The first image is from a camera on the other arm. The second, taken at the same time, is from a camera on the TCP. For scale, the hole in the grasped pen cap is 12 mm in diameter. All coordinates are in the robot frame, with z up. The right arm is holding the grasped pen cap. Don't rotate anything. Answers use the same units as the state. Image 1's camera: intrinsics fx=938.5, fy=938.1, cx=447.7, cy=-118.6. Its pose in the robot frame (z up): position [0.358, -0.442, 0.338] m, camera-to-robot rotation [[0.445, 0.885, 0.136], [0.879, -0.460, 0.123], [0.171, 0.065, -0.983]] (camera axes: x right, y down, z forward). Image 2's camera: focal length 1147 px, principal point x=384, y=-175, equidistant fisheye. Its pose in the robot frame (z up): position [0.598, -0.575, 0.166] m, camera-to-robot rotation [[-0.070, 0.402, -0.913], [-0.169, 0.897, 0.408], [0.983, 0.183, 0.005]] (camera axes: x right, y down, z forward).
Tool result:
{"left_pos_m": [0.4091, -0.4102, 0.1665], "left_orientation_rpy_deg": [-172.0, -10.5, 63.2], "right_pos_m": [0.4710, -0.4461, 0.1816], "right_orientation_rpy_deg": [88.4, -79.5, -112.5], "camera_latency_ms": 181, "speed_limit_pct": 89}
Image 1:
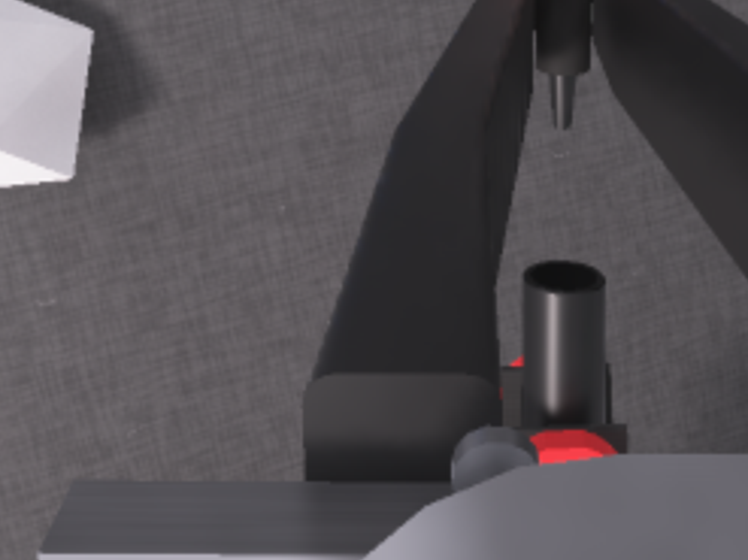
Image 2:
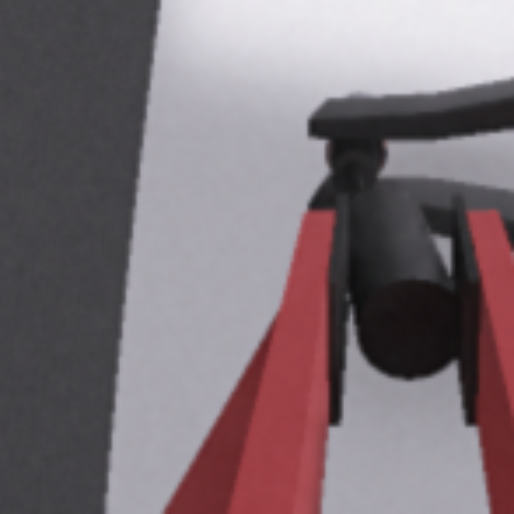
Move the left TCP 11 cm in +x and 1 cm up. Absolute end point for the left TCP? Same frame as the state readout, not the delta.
[0.5191, -0.4102, 0.1765]
